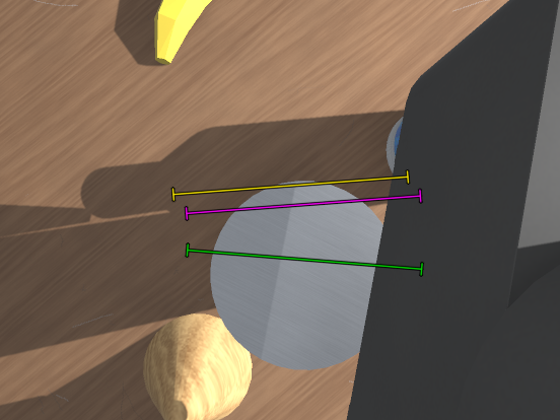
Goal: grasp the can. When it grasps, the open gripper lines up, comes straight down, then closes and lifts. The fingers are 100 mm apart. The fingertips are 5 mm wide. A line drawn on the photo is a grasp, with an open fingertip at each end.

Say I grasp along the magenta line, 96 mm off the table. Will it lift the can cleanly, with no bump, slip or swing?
No
